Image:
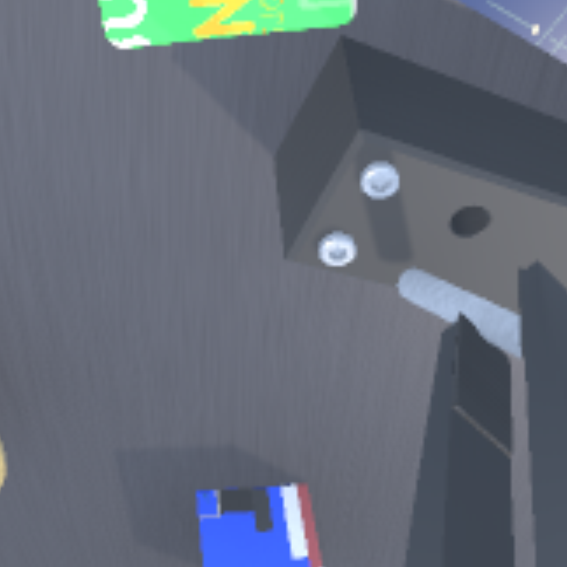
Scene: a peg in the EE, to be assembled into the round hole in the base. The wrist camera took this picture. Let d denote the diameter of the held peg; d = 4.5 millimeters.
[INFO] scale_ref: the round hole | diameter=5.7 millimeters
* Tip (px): (412, 283)
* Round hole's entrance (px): (470, 222)
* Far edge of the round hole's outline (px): (473, 236)
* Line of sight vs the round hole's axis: 45°
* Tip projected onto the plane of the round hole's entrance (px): (408, 268)
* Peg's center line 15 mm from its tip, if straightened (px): (434, 365)
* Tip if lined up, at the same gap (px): (475, 237)
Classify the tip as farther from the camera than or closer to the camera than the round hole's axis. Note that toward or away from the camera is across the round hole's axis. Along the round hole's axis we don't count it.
Farther
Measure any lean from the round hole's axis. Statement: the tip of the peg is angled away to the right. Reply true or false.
false
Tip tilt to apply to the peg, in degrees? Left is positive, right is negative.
-24°
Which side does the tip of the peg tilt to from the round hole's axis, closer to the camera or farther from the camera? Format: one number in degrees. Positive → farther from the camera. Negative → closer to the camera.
25
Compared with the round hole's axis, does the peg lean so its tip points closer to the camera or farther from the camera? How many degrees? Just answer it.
25° farther
